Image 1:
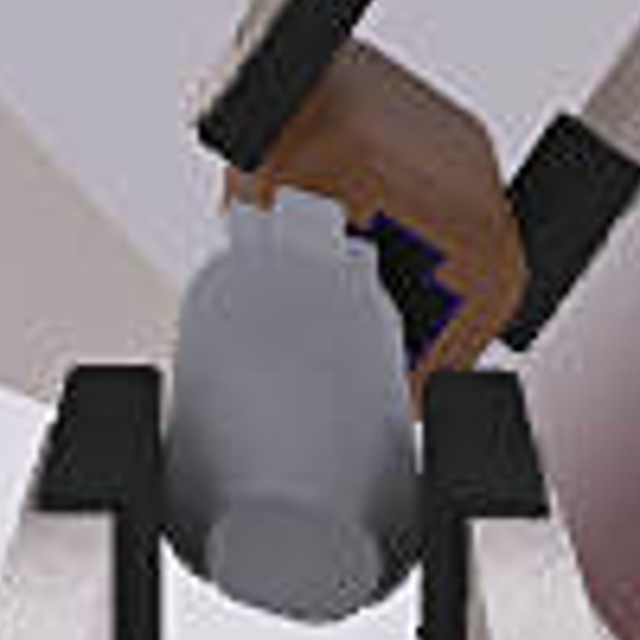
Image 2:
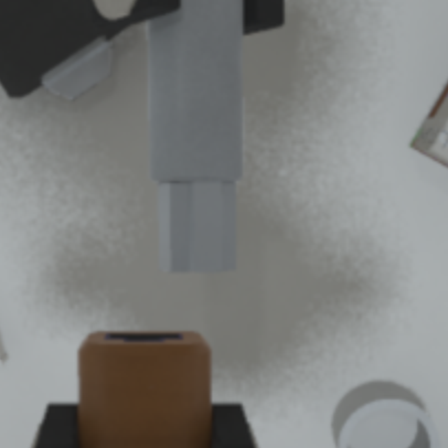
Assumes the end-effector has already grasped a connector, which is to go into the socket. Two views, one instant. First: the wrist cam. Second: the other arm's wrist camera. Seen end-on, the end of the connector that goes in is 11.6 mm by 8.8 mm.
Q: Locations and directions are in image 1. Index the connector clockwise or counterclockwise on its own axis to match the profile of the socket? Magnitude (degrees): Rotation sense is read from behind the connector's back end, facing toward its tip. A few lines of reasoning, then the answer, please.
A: Across its tip, its midline runs from (216, 236) to (361, 282)
Matched to the socket, that would run from (226, 218) to (351, 300)
So it's rolled about 16° counterclockwise
Answer: 16 degrees clockwise
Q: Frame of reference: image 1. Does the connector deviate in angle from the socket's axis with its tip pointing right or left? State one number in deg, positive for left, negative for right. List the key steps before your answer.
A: Tip at (288, 259)
50 mm back along its center line: (293, 542)
If it were straight, that would be at (282, 535)
The difference has a component of 10.1 px right
At about 17.48 px/mm, that's 10.1 / 17.48 = 0.6 mm
Its back end leans asin(0.6 / 50) = 1° that way, so its tip points left
Answer: 1
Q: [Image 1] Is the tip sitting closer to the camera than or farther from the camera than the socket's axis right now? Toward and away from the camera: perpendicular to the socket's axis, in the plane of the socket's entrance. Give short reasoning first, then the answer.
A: Image 1: tip at (288, 259), socket at (367, 295)
Image 2: tip at (197, 270), socket at (143, 336)
Let g be the gap along the axis, d the offset away from image 1's camera, and s the offset to the right in image 1
s ≈ -6.1 mm
In image 1 it looks -3.1 mm out along the axis: 0.33 g + 0.94 d + 0.04 s = -3.1
In image 2 it looks 11.2 mm out along the axis: 0.99 g + 0.11 d - 0.08 s = 11.2
Solving: g = 11.6 mm, d = -7.1 mm
Answer: closer
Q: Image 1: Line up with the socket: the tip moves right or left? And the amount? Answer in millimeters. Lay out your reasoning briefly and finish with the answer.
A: Tip at (288, 259), socket at (367, 295)
Gap along the axis ≈ 11.6 mm
Pushed straight in, it lands at (289, 214)
Its miss has a component of 75.6 px left
Scale that way ≈ 12.37 px/mm
Offset = 75.6 / 12.37 = 6.1 mm
Answer: 6.1 mm right
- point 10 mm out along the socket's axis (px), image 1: (370, 338)
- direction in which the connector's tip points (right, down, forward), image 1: [-0.02, -0.23, 0.97]
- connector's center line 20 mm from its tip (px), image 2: (196, 151)
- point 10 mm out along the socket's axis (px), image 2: (143, 279)
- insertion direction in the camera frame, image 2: [0.00, 1.00, 0.09]
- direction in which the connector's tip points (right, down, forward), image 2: [0.01, 1.00, 0.09]
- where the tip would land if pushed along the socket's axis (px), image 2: (196, 338)
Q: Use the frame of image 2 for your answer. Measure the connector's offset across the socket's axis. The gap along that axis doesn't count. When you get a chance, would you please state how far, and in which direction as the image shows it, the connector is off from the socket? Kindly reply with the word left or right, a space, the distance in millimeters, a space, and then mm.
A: right 9.2 mm
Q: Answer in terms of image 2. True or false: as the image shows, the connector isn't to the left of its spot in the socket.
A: True
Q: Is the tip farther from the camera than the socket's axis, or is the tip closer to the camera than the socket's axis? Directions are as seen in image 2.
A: closer
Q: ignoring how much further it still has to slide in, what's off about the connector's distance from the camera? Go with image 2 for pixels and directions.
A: it's too close
